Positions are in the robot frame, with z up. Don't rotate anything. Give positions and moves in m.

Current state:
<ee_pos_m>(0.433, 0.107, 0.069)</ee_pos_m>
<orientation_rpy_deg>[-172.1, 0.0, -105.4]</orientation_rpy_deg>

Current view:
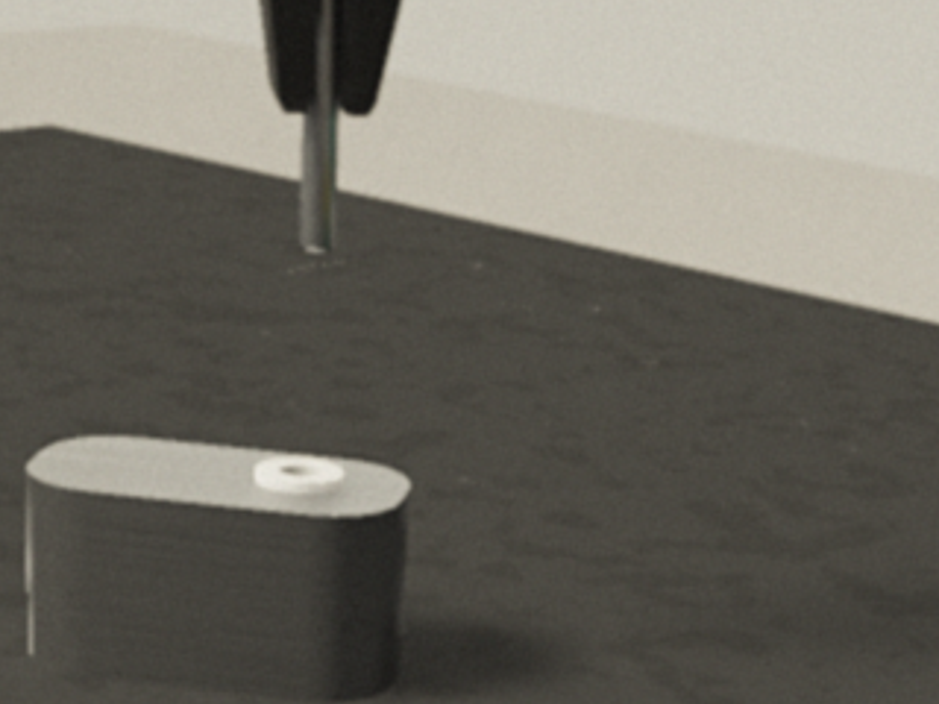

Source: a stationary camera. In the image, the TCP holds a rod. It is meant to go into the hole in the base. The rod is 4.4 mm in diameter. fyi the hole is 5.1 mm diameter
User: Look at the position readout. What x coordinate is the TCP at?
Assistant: 0.433 m
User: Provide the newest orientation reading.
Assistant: [-172.1, 0.0, -105.4]
